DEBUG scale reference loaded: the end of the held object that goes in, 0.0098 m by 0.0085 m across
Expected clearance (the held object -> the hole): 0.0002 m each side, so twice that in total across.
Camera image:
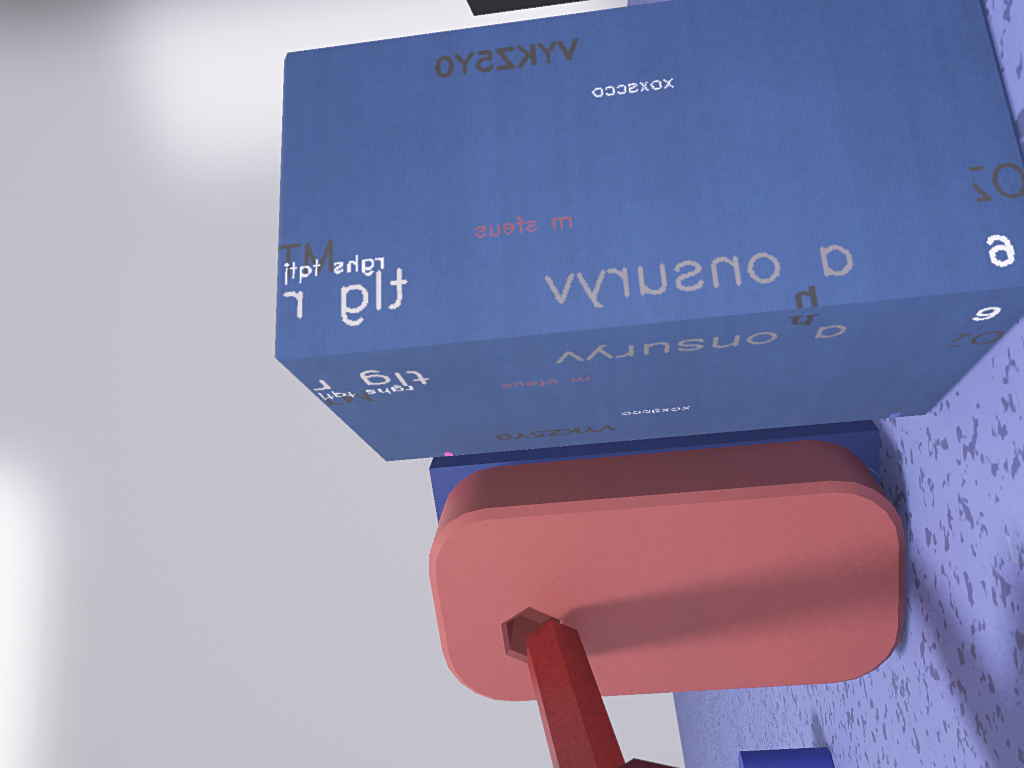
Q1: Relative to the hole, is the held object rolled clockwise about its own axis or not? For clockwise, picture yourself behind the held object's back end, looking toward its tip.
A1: yes

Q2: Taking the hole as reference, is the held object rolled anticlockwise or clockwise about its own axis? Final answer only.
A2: clockwise

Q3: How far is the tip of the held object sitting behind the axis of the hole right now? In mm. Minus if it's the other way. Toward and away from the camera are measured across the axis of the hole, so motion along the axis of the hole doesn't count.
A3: -0.4

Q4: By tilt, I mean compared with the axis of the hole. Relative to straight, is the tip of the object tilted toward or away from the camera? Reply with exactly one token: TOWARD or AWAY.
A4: AWAY

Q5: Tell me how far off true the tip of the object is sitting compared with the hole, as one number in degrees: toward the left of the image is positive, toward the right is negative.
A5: 11°

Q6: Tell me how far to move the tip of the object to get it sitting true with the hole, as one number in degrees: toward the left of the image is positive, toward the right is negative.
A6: -11°
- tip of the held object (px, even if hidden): (551, 644)
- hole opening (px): (534, 637)
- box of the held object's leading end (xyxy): [529, 622, 574, 666]
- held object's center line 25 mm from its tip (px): (580, 740)
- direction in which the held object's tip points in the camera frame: [-0.12, -0.27, 0.96]
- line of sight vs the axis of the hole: 34 degrees
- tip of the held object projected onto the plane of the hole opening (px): (552, 636)
